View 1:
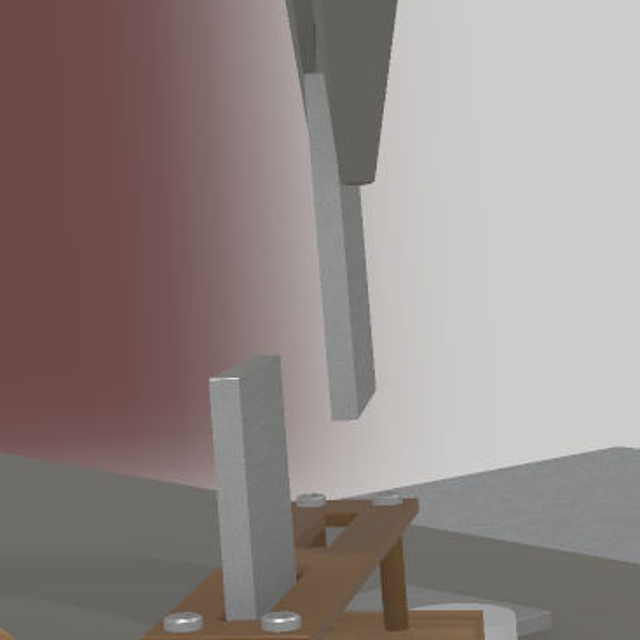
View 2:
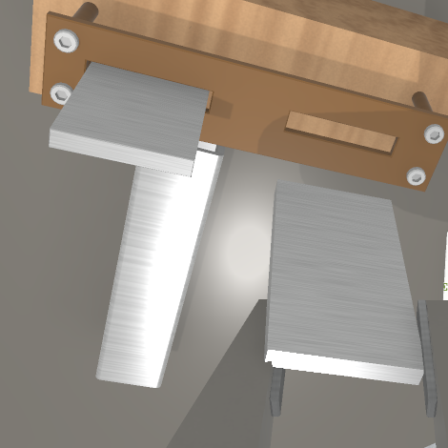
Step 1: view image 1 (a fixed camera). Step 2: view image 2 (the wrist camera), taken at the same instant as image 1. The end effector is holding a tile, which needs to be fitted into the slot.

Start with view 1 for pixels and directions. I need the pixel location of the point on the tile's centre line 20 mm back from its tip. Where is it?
[346, 299]
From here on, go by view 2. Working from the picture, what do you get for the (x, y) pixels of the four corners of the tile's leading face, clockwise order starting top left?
[277, 178], [391, 199], [386, 213], [274, 193]
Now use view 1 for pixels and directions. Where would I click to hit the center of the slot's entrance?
[325, 529]
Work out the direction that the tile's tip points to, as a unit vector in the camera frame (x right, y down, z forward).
[0.08, 1.00, 0.03]
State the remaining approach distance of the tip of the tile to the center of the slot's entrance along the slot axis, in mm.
23.6 mm
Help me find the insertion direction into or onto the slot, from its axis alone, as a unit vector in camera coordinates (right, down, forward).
[0.07, 1.00, 0.00]
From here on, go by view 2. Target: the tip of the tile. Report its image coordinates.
[333, 196]
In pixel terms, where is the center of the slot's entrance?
[342, 134]
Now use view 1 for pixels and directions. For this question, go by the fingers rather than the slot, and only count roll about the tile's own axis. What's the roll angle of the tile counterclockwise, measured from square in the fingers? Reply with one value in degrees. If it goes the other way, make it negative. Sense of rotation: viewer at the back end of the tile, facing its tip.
-14
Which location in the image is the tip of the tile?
[354, 405]
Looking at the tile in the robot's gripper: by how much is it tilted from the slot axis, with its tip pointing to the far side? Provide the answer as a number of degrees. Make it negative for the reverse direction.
+2
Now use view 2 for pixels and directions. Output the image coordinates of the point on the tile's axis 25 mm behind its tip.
[337, 251]
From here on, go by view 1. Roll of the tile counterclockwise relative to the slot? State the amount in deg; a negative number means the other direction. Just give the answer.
+3
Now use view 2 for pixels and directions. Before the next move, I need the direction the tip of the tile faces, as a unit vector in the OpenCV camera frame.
[-0.07, -0.57, 0.82]
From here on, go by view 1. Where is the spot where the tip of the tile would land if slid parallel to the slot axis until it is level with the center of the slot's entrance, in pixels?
[364, 530]
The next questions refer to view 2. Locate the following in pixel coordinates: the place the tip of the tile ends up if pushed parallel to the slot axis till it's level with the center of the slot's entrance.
[327, 154]
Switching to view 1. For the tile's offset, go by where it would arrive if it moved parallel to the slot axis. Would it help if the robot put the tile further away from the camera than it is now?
Yes
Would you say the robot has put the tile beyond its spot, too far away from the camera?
No
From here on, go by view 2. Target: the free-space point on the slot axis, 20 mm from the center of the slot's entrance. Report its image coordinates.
[348, 168]
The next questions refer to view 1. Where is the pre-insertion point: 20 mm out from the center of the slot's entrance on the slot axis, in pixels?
[317, 424]
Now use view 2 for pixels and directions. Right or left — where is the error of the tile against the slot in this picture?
Left
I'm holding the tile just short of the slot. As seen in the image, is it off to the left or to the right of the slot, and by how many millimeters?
To the left, 5.3 mm
